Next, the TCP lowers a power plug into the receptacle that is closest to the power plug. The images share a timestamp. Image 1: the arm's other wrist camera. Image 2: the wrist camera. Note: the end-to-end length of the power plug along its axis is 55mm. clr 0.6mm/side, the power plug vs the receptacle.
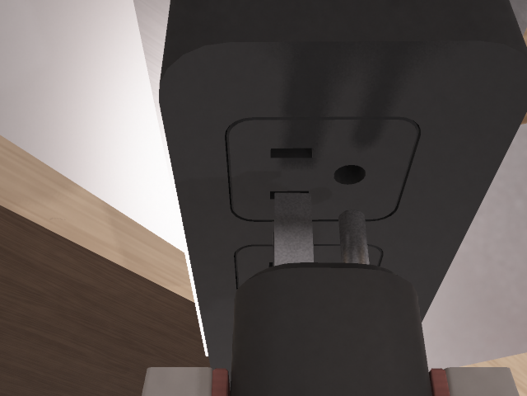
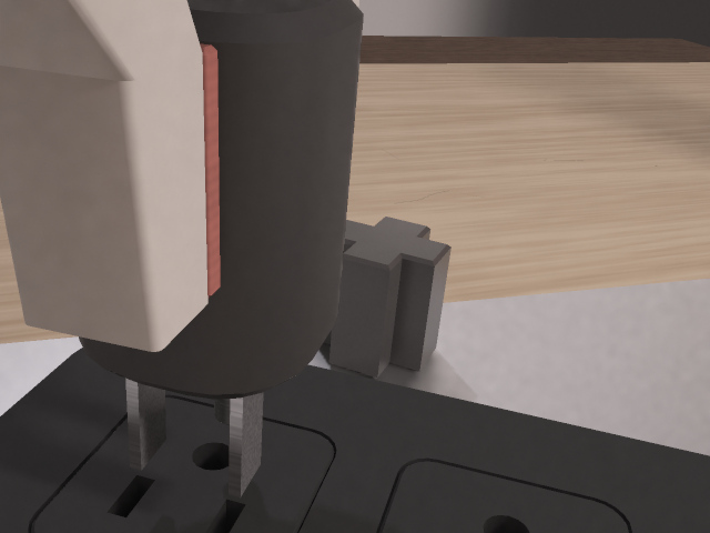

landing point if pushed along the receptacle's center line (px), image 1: (316, 183)
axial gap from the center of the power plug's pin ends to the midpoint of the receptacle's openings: 7.2 mm
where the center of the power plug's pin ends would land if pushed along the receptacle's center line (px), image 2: (213, 487)

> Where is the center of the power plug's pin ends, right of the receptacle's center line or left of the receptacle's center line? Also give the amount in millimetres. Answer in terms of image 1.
left, 0.3 mm

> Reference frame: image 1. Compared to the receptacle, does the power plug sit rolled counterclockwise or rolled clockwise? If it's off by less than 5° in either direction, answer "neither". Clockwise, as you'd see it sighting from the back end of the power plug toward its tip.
neither
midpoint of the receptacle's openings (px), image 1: (318, 175)
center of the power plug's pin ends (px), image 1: (319, 214)
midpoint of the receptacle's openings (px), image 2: (195, 482)
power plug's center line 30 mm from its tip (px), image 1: (326, 376)
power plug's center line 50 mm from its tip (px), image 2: (217, 42)
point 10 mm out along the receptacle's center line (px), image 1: (321, 219)

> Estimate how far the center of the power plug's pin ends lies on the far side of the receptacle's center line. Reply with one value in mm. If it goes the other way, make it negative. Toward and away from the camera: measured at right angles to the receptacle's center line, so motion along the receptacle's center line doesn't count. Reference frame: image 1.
2.5

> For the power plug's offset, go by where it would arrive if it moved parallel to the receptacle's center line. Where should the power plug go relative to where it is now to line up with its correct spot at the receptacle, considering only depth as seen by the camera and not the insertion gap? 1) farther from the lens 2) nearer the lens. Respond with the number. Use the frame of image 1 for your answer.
2
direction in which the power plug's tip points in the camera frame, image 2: [-0.08, 0.89, 0.45]

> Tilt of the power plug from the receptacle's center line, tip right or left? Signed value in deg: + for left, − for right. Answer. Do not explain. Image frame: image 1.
-1

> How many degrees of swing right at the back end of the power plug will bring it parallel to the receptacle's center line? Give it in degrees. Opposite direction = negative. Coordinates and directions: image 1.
1
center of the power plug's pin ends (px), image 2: (213, 443)

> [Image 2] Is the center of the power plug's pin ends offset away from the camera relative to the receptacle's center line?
no
